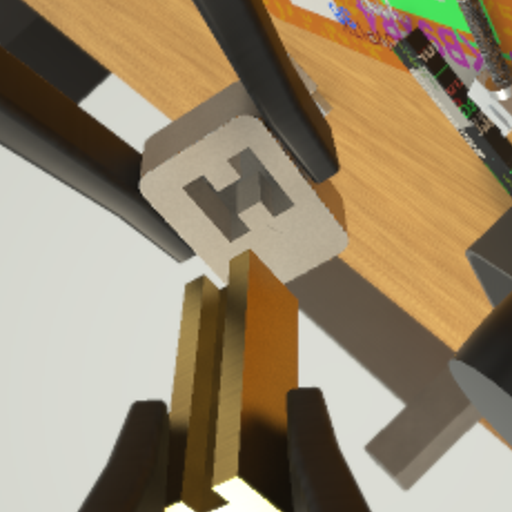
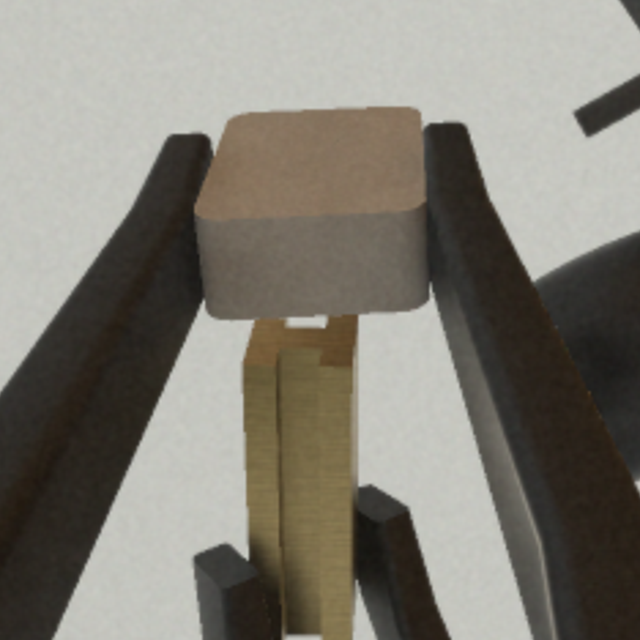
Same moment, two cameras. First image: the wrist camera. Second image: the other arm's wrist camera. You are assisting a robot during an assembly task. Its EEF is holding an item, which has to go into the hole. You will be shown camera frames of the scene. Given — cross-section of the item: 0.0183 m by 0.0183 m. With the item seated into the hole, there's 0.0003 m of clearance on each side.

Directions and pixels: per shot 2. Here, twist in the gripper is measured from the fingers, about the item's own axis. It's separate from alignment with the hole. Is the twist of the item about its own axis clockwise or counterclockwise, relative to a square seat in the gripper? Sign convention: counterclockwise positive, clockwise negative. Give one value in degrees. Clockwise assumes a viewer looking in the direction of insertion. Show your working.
Across its leading end, its midline runs from (249, 336) to (355, 338)
Square in the fingers, that would run from (253, 351) to (349, 324)
So it's rolled about 31° counterclockwise
Final answer: 31

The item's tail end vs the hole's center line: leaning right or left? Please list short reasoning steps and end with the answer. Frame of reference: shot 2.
Leading end at (302, 337)
50 mm back along its center line: (306, 567)
If it were straight, that would be at (323, 567)
The difference has a component of 17.1 px left
At about 5.37 px/mm, that's 17.1 / 5.37 = 3.2 mm
Its tail end leans asin(3.2 / 50) = 4° that way, so its leading end points right
Final answer: Left

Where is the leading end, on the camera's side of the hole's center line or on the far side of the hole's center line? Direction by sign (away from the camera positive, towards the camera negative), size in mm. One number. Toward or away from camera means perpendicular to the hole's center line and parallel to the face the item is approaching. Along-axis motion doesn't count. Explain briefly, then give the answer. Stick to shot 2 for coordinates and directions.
Shot 2: leading end at (302, 337), hole at (332, 263)
Shot 1: leading end at (242, 292), hole at (239, 196)
Let g be the gap along the axis, d the offset away from shot 2's camera, and s the offset to the right in shot 2
s ≈ -5.9 mm
In shot 2 it looks 12.4 mm out along the axis: 0.89 g - 0.45 d - 0.01 s = 12.4
In shot 1 it looks 21.4 mm out along the axis: 0.55 g + 0.73 d - 0.41 s = 21.4
Solving: g = 19.6 mm, d = 11.3 mm
Final answer: 11.3

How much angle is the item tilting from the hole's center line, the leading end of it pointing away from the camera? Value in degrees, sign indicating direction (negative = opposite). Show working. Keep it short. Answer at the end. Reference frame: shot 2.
Leading end at (302, 337)
50 mm back along its center line: (306, 567)
If it were straight, that would be at (323, 567)
The difference has a component of 1.9 px away from the camera
At about 3.65 px/mm, that's 1.9 / 3.65 = 0.5 mm
Its tail end leans asin(0.5 / 50) = 1° that way, so its leading end points towards the camera
Final answer: -1

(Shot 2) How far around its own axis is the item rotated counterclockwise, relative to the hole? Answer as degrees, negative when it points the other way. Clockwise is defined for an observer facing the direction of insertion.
2
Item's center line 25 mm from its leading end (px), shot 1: (237, 371)
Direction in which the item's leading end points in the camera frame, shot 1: [-0.02, -0.74, 0.67]
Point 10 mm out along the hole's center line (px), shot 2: (336, 318)
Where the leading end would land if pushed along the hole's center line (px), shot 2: (293, 236)
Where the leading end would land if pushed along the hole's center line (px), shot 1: (241, 241)

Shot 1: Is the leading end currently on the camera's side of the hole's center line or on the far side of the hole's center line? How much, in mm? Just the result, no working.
12.7 mm to the far side

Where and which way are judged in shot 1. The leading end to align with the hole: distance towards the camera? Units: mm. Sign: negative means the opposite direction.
12.7

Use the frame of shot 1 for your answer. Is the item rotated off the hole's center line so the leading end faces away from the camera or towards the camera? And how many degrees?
2° towards

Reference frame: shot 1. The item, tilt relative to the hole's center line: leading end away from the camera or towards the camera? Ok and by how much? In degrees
2° towards
